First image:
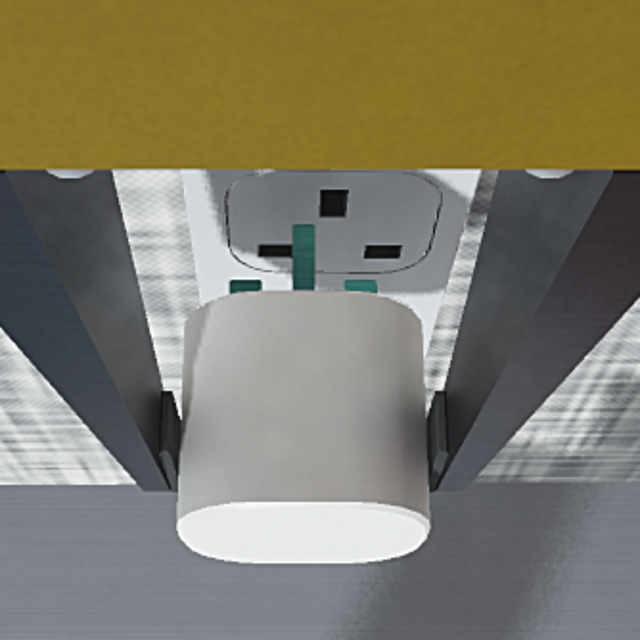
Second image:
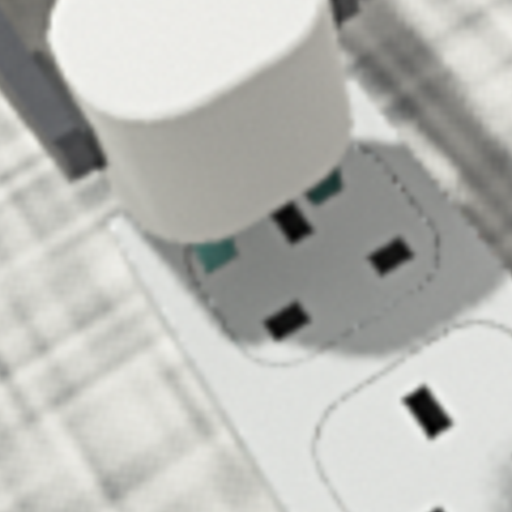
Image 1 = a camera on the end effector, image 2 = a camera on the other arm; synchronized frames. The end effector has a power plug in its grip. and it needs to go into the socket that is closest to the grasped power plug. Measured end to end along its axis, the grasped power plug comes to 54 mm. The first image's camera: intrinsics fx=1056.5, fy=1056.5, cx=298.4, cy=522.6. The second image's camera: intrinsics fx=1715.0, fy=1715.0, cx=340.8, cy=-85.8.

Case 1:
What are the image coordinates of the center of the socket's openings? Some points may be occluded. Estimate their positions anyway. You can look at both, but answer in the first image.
[331, 225]
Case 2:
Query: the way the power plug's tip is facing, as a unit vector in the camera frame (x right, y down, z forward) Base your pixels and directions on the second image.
[0.12, 0.65, 0.75]
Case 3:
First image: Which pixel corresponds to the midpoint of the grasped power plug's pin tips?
[303, 257]
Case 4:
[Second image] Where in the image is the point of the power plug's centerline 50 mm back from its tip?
[191, 19]
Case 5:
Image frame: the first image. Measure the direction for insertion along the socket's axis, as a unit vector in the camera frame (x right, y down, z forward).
[0.00, -0.96, 0.29]
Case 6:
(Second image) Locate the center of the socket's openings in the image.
[311, 250]
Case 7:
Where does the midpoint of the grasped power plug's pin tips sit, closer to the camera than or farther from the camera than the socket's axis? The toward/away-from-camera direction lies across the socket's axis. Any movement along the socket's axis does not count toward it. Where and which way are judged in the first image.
closer
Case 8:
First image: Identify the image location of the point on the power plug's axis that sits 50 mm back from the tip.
[303, 516]
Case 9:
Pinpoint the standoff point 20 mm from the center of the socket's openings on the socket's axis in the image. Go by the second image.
[296, 192]
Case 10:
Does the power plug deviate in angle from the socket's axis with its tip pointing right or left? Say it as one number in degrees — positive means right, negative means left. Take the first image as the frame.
0
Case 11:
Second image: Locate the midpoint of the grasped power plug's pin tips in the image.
[243, 187]
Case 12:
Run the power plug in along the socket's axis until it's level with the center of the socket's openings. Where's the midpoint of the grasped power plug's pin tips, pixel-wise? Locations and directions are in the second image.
[255, 226]
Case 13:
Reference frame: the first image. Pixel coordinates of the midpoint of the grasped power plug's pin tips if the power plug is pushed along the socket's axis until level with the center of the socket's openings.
[303, 194]
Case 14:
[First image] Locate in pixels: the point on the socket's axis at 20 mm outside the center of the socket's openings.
[332, 316]
